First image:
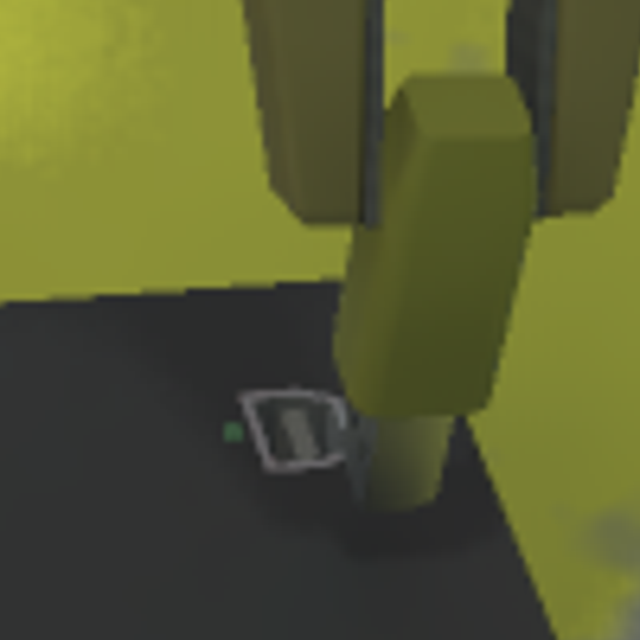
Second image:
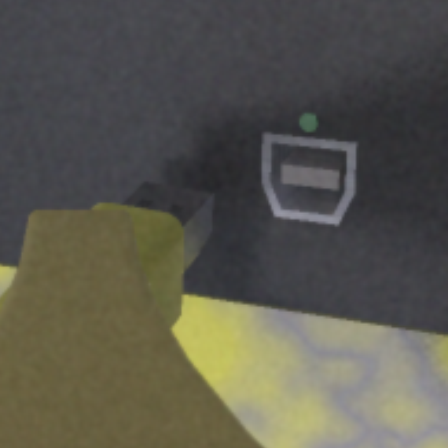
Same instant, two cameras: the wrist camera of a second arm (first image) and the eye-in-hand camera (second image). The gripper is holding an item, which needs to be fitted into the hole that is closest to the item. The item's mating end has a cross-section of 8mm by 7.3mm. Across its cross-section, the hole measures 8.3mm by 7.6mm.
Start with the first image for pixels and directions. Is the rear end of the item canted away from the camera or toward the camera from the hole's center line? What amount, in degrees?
0°

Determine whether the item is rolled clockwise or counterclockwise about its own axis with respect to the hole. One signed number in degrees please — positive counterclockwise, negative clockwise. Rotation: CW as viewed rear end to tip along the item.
-2

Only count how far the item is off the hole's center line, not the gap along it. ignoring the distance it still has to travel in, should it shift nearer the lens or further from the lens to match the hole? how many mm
further from the lens, 10.3 mm

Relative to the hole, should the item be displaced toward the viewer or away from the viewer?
Away from the viewer

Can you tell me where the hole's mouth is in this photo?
(301, 428)

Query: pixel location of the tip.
(388, 481)

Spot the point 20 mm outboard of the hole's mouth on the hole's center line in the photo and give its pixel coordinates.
(330, 255)

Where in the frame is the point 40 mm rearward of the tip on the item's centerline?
(467, 105)

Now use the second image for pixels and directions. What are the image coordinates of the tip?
(178, 217)

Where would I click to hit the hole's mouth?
(307, 179)

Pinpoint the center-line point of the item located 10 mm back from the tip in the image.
(144, 254)

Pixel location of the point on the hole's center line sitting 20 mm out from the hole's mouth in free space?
(249, 253)

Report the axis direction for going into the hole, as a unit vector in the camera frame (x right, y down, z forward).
[0.41, -0.43, 0.80]

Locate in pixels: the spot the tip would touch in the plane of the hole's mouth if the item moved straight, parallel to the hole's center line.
(195, 198)

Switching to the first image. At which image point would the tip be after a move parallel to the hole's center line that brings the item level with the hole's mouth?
(379, 524)

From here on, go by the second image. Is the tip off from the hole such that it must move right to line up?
yes

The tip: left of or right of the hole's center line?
left

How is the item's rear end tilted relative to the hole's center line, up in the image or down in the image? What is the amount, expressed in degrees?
0°
